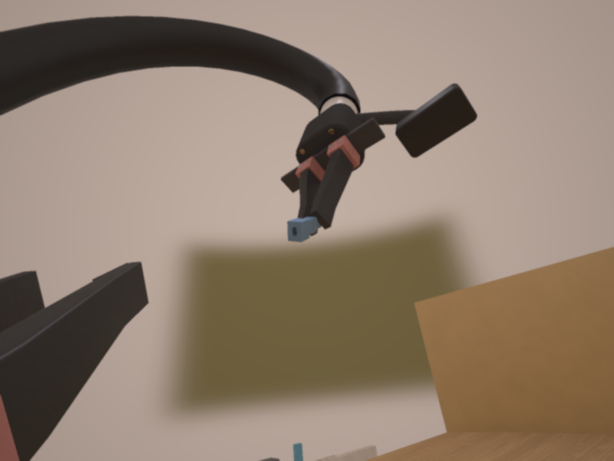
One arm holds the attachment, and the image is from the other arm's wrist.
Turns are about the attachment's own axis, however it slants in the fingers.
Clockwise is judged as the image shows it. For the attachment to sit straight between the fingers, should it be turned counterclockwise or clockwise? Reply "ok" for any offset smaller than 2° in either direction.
counterclockwise
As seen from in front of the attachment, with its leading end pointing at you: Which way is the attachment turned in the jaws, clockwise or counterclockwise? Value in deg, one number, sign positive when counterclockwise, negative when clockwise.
-28
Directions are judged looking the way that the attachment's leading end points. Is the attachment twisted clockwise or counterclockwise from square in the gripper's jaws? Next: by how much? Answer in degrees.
counterclockwise, 28°
